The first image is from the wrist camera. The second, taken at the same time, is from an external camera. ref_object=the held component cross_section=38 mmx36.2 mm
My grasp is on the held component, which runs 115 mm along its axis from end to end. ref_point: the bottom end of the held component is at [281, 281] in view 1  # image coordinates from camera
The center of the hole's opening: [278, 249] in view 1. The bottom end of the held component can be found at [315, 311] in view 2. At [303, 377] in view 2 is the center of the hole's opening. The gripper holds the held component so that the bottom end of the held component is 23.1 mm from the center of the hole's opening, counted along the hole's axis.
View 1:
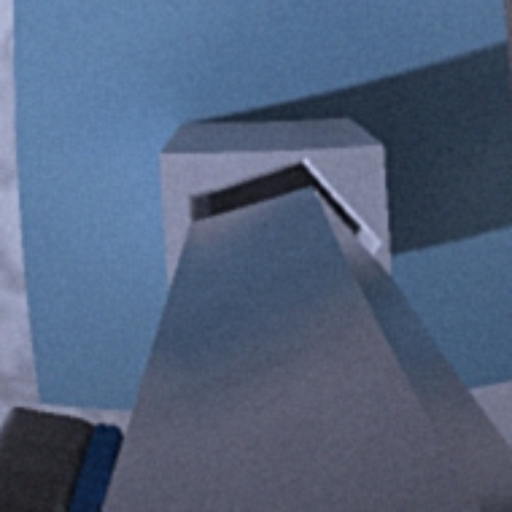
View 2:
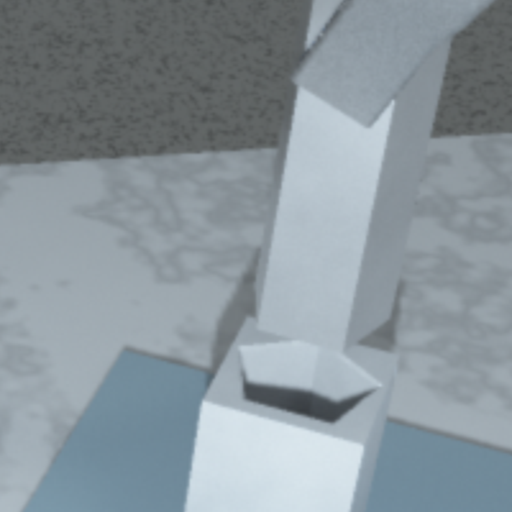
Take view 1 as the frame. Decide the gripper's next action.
It's lined up and straight, so slide it straight in.
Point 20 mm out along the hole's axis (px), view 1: [282, 276]
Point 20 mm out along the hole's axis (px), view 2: [314, 320]
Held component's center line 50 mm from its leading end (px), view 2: [345, 154]
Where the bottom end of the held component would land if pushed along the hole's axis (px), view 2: [302, 378]
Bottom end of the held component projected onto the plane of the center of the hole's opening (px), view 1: [276, 249]
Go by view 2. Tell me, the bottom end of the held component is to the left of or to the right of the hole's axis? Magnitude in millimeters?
0 mm
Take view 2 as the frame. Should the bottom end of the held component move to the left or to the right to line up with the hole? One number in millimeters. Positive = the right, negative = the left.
0
